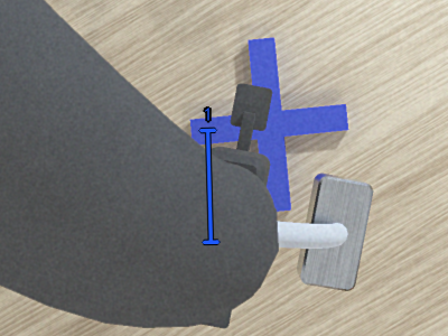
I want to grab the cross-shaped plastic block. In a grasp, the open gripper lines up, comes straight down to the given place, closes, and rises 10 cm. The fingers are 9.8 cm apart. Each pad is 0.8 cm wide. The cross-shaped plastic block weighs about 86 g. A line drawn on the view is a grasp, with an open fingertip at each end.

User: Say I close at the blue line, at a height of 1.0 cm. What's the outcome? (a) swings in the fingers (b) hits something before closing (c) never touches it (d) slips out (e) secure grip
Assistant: b
